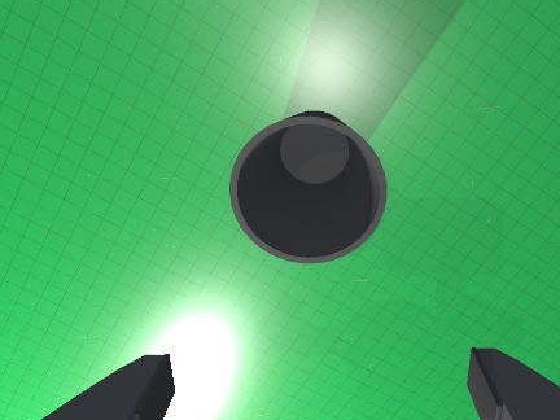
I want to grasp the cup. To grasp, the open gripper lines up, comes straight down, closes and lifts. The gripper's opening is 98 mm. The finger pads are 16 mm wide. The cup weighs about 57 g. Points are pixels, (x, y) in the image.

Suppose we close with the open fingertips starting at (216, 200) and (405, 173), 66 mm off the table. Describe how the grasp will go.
It's held firmly, and lifts cleanly.
